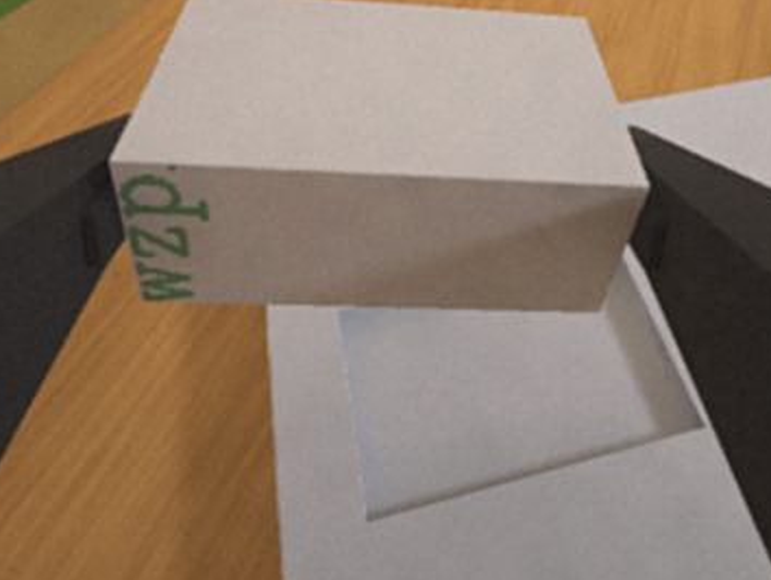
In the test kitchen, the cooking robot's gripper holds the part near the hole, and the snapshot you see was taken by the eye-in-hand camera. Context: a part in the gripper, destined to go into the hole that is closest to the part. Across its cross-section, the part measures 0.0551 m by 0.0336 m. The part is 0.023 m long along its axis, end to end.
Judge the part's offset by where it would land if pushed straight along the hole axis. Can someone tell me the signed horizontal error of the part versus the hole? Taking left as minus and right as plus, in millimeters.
-20.6 mm

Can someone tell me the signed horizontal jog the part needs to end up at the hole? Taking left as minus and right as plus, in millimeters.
+20.6 mm

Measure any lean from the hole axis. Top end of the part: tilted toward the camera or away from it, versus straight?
Away

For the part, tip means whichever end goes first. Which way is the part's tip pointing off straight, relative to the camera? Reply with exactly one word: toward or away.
toward

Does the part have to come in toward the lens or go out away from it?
in

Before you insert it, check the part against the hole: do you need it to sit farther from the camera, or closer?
Closer

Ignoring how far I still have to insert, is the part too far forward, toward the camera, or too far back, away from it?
It's too far back.

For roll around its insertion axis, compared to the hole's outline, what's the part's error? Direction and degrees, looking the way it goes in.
Clockwise 12°

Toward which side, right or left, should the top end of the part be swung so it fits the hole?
left

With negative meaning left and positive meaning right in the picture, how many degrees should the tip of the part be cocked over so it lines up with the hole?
6°

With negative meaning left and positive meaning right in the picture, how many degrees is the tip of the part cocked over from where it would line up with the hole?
-6°
